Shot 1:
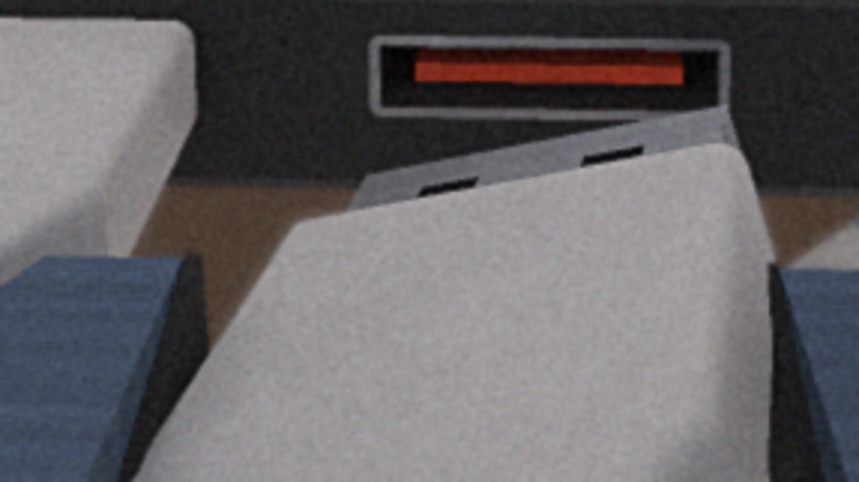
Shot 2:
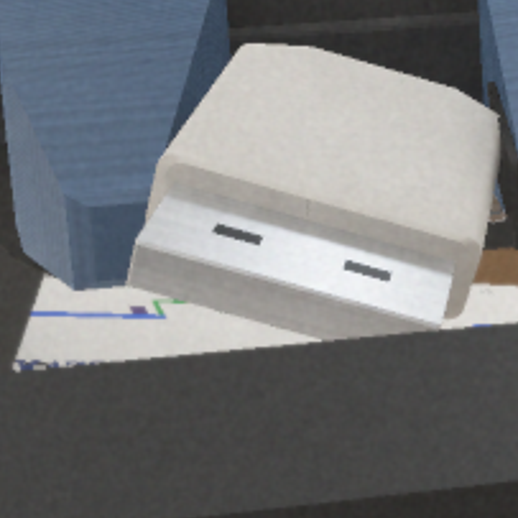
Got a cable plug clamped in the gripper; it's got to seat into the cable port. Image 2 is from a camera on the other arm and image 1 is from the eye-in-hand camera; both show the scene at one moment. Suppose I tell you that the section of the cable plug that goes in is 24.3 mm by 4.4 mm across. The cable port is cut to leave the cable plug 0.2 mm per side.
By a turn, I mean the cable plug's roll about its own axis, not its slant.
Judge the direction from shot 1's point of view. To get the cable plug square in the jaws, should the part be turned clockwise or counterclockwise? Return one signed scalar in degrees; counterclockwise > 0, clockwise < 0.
-18

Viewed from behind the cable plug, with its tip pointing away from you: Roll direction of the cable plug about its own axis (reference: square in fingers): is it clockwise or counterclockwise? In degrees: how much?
18 degrees counterclockwise

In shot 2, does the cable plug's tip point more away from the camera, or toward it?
Toward

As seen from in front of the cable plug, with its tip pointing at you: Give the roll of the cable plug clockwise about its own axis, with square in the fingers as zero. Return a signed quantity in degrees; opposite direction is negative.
18
